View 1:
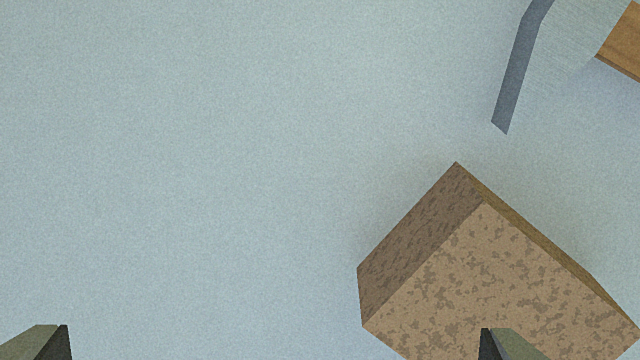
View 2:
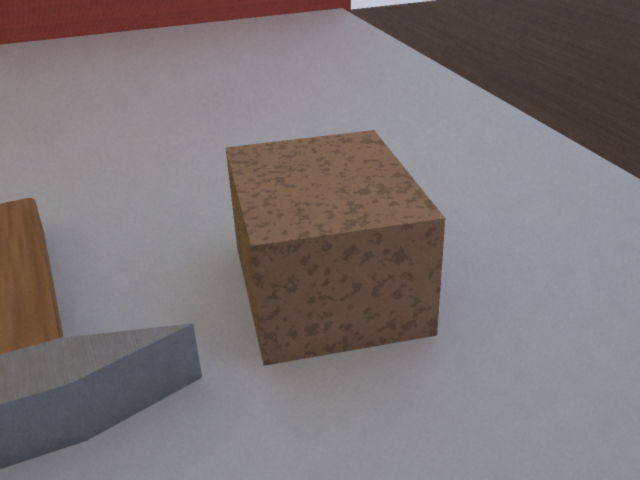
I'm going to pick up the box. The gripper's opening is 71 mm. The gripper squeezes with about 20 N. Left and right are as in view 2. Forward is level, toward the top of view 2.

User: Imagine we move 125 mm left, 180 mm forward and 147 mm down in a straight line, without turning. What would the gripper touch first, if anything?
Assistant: Nothing
